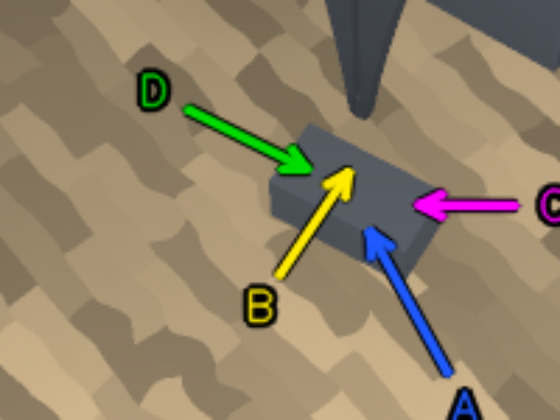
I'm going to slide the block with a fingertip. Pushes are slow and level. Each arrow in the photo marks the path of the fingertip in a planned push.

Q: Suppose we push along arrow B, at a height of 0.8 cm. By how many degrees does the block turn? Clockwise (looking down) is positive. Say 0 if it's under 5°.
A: 42
